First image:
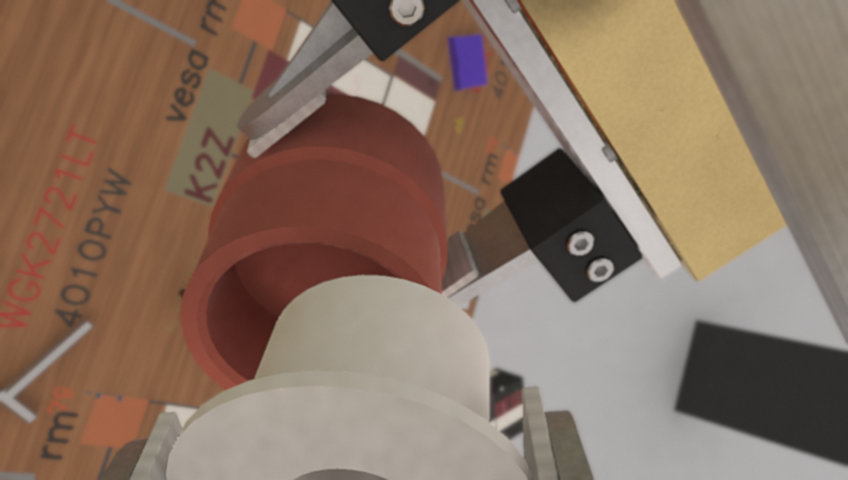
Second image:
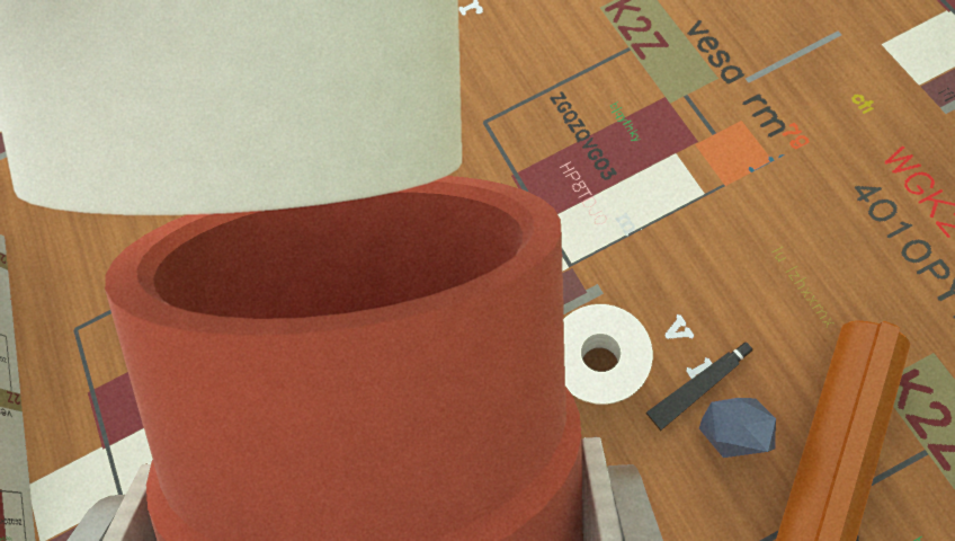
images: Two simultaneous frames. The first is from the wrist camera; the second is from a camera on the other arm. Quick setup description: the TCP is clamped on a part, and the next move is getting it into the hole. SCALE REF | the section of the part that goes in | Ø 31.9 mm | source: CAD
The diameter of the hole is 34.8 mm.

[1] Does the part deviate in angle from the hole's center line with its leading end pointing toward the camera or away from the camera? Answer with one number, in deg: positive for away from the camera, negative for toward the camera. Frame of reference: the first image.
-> -1
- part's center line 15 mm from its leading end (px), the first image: (363, 446)
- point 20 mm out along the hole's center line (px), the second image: (311, 16)
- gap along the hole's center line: 9.9 mm
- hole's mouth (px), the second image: (342, 233)
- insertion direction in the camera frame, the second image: [0.06, 0.93, 0.37]
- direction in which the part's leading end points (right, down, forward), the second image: [0.02, 0.95, 0.30]
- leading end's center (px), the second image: (255, 166)

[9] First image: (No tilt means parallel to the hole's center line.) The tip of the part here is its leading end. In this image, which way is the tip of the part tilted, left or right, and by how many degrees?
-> Right, 5 degrees

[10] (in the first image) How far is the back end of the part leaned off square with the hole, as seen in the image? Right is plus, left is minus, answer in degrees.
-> -5°
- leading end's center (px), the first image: (380, 360)
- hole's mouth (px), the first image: (313, 334)
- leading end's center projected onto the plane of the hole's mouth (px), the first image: (383, 315)
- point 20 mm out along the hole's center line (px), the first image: (294, 435)

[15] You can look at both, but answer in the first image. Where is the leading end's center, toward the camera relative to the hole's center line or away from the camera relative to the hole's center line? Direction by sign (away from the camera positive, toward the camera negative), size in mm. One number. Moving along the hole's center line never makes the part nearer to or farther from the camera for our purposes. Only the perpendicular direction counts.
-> -5.8

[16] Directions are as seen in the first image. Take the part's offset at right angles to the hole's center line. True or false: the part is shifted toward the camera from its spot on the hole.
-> True
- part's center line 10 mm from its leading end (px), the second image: (240, 30)
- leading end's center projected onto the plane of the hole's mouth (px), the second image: (277, 283)

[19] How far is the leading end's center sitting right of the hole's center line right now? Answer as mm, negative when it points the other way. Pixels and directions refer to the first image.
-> 10.6

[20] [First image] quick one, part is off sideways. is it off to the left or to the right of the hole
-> to the right

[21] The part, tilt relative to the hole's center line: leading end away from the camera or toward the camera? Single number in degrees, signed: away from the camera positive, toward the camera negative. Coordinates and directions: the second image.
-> -4

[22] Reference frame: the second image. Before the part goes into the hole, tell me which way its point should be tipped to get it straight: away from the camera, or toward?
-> Away
